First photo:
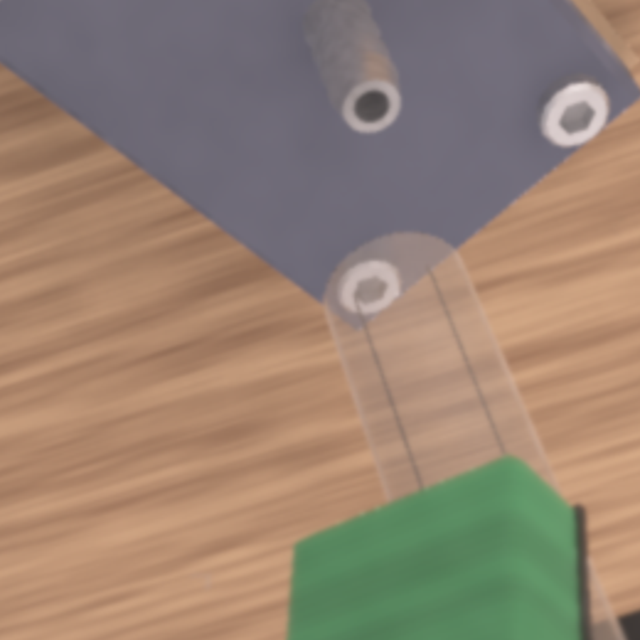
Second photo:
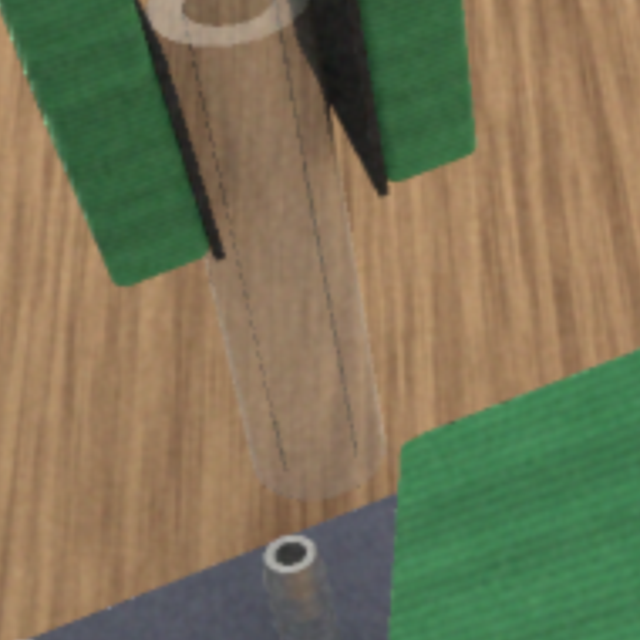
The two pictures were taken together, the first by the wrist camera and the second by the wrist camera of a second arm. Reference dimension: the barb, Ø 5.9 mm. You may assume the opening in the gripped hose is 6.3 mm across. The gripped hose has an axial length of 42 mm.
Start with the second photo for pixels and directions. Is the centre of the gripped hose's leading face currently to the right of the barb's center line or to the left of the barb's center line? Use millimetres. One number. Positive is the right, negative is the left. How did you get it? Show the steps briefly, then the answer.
Leading end at [319, 454], barb at [290, 553]
Gap along the axis ≈ 15.1 mm
Pushed straight on, it lands at [344, 577]
Its miss has a component of 48.0 px to the right
Scale that way ≈ 11.26 px/mm
Offset = 48.0 / 11.26 = 4.3 mm
=> 4.3
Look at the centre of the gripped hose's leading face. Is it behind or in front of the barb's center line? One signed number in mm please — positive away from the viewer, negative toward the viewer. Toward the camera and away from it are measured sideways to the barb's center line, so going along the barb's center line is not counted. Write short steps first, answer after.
The second photo: leading end at [319, 454], barb at [290, 553]
The first photo: leading end at [394, 290], barb at [371, 106]
Let g be the gap along the axis, d the offset away from the second photo's camera, and s the offset to the right in the second photo
s ≈ 4.3 mm
In the second photo it looks 7.5 mm out along the axis: 0.7 g + 0.71 d - 0.01 s = 7.5
In the first photo it looks -3.7 mm across the axis (right is positive): 0.99 d + 0.13 s = -3.7
Solving: g = 15.1 mm, d = -4.3 mm
=> -4.3
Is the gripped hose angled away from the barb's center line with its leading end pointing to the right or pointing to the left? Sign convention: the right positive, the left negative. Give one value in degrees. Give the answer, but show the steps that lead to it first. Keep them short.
Leading end at [319, 454]
30 mm back along its center line: [259, 154]
If it were straight, that would be at [259, 154]
The difference has a component of 0.0 px to the right
At about 13.96 px/mm, that's 0.0 / 13.96 = 0.0 mm
Its tail end leans asin(0.0 / 30) = 0° that way
=> 0
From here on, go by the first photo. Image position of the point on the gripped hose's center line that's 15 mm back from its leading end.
[447, 428]
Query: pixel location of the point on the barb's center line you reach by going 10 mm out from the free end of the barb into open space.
[403, 183]
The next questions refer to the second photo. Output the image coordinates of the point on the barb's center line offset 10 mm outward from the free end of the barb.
[272, 474]
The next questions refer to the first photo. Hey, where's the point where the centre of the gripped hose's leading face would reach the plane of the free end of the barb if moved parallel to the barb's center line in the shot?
[349, 171]
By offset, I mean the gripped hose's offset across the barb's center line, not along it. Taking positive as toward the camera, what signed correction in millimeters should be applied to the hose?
+4.9 mm
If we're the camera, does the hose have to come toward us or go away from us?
toward us
